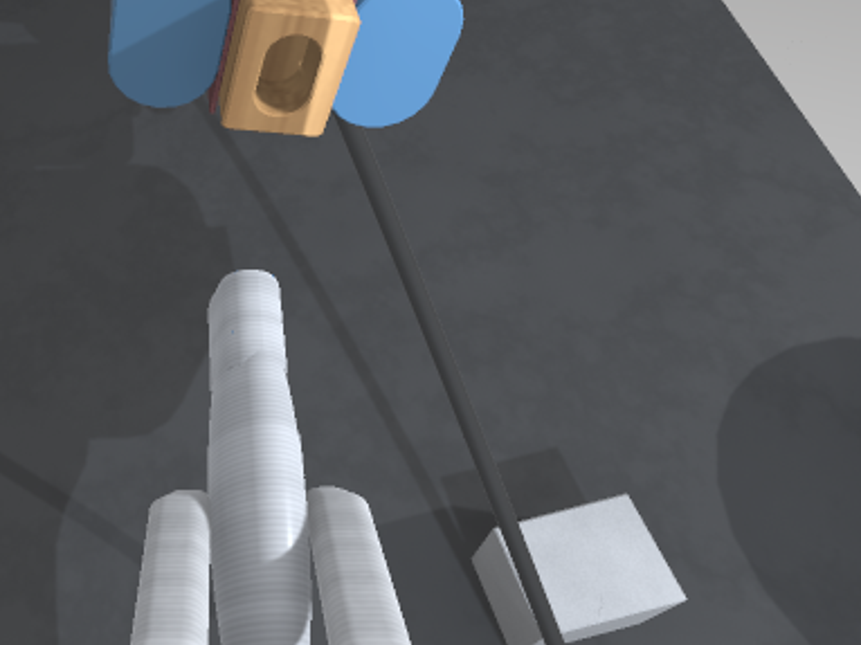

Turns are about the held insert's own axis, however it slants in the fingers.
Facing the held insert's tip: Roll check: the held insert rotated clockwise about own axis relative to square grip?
no

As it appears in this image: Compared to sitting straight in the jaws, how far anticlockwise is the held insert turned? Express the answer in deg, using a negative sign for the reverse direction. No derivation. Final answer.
-17

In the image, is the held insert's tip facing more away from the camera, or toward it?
away

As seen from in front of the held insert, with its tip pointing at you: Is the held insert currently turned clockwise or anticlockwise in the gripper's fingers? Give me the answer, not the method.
anticlockwise

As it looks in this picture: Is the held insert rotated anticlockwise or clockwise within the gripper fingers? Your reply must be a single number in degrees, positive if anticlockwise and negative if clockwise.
-17
